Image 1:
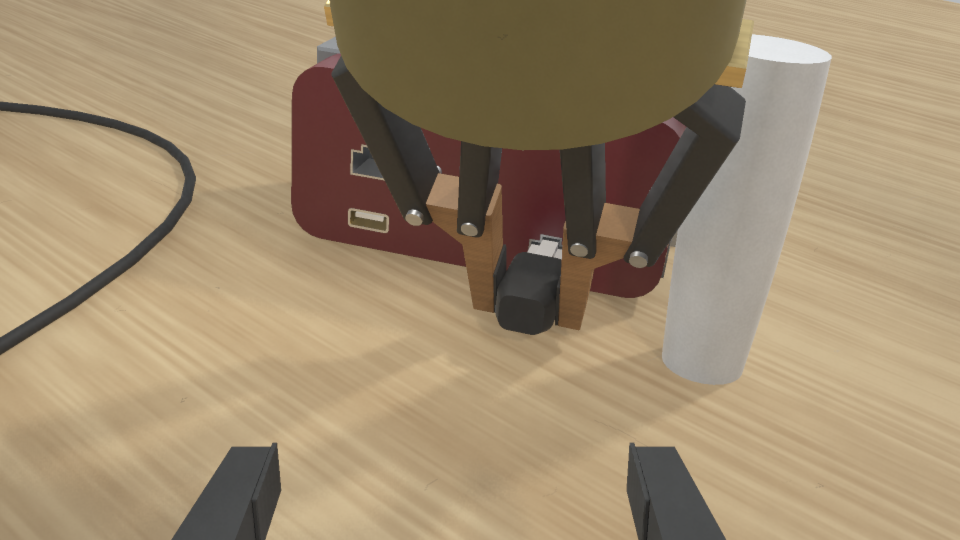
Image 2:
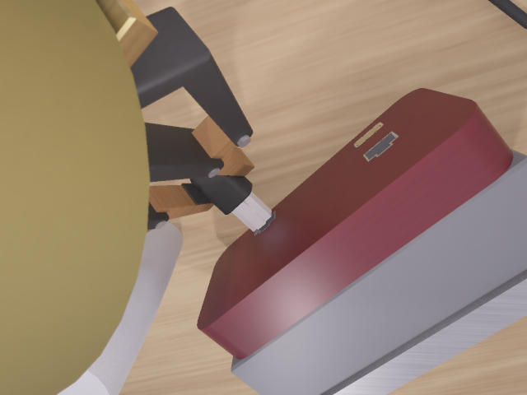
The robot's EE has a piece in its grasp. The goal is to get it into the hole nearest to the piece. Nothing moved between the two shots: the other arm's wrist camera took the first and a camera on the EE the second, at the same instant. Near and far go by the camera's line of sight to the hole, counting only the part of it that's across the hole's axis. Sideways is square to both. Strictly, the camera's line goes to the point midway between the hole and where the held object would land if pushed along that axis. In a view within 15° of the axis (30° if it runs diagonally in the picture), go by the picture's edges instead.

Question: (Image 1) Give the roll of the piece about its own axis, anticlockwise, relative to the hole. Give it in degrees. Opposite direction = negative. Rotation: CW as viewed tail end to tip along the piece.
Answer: 0
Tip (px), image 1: [548, 256]
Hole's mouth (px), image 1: [549, 254]
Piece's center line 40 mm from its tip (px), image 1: [521, 313]
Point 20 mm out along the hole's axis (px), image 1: [536, 281]
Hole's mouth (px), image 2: [265, 223]
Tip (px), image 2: [262, 221]
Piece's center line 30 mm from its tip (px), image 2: [215, 177]
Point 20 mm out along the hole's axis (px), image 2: [234, 194]
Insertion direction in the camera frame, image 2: [0.70, 0.67, 0.24]
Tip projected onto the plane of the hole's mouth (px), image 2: [264, 223]
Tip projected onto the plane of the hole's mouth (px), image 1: [549, 255]
